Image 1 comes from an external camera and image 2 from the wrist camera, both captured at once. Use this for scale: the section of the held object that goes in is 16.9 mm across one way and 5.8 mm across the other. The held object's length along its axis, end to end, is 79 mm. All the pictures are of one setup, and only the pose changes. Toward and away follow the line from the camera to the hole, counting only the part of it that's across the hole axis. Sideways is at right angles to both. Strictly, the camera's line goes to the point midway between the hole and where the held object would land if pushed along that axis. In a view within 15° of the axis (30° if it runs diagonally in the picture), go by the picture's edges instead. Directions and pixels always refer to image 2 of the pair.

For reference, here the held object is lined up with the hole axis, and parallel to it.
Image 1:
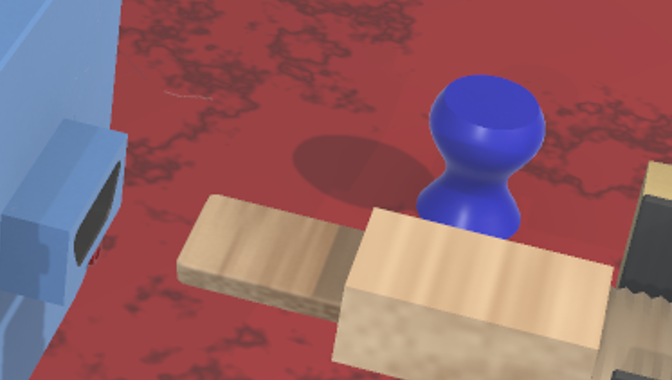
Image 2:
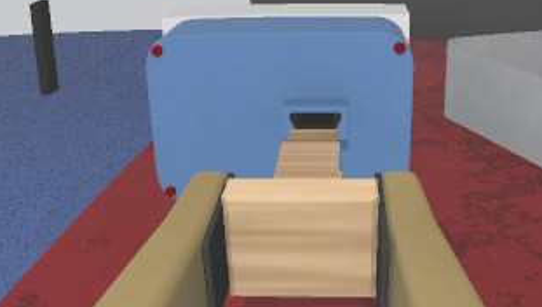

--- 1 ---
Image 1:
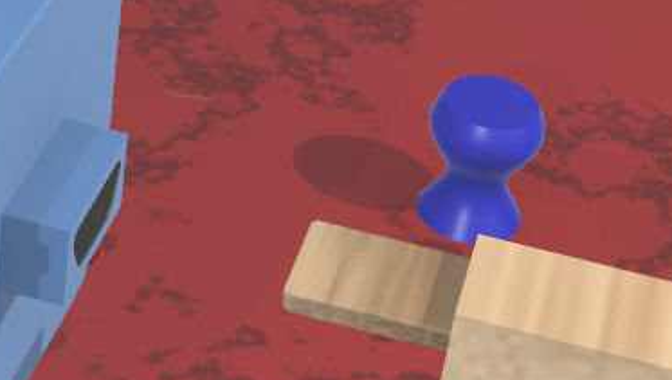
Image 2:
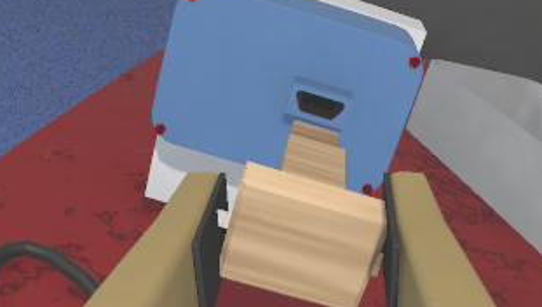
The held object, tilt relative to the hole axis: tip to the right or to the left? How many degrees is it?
0°

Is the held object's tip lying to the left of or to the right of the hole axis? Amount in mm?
0 mm

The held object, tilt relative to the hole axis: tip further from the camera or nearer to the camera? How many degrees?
0°

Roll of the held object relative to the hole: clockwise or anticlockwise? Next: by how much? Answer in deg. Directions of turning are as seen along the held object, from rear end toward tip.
0°
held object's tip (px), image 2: (314,133)

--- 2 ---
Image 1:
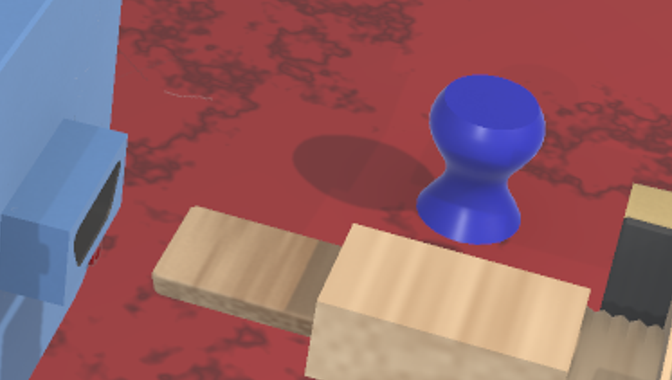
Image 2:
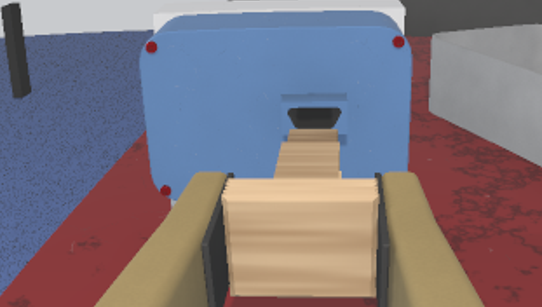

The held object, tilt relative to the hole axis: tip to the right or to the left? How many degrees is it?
right, 3°

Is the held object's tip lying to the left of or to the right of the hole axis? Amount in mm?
0 mm

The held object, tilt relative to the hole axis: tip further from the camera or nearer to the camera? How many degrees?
0°

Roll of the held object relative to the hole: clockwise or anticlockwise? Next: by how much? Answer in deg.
0°
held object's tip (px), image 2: (313,136)

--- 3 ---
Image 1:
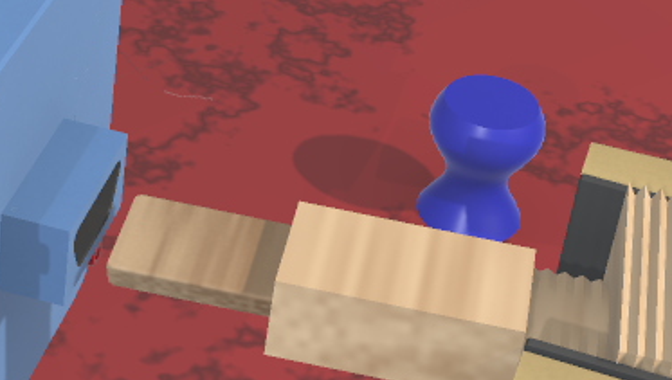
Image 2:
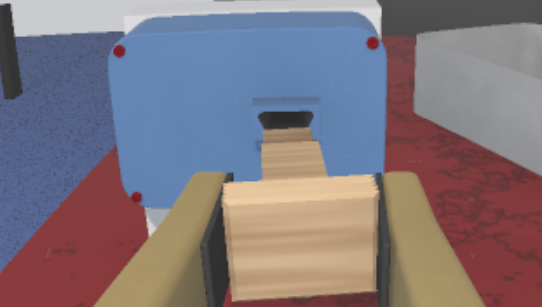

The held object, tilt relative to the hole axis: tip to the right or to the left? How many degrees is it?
left, 4°

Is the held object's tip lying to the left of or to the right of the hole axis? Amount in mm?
right, 1 mm

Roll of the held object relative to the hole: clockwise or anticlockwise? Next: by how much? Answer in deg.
0°
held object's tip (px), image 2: (286,136)

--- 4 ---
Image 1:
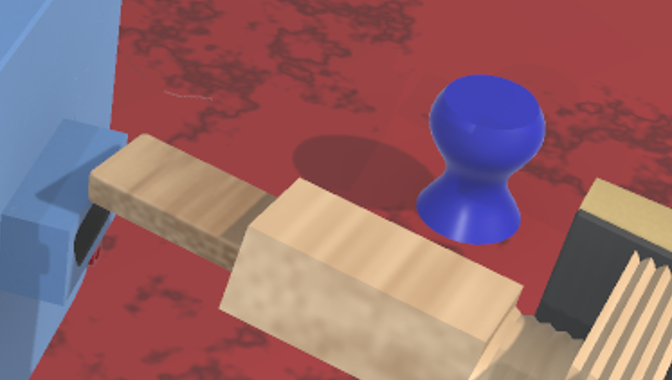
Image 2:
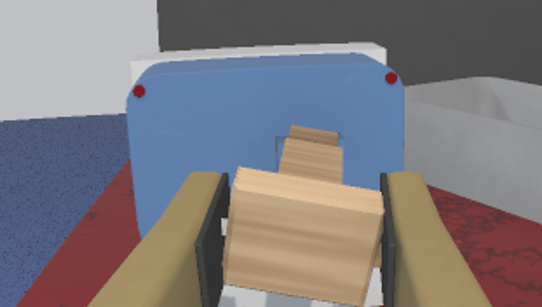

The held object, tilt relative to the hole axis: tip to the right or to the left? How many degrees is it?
right, 12°

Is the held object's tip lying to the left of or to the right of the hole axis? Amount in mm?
right, 4 mm

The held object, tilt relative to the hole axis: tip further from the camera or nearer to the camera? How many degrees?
nearer, 1°

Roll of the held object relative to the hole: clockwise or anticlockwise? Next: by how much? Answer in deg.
clockwise, 11°
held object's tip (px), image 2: (313,136)

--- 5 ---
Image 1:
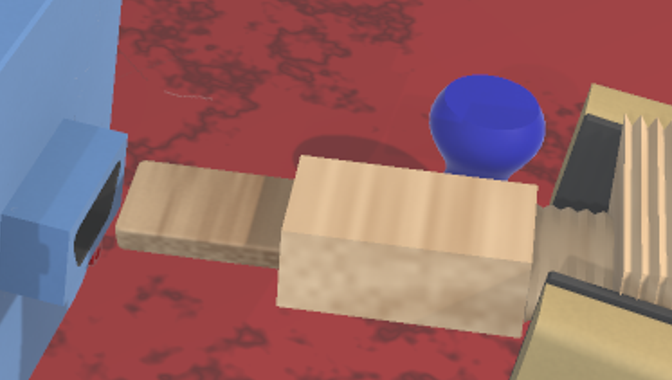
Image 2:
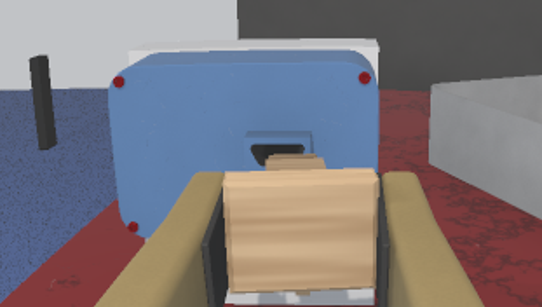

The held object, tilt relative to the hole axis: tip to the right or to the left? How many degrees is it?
left, 4°

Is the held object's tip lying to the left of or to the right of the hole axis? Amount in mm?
right, 6 mm

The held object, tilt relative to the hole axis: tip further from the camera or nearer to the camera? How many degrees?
further, 5°

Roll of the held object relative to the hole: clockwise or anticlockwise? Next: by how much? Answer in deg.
0°
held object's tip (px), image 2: (292,161)
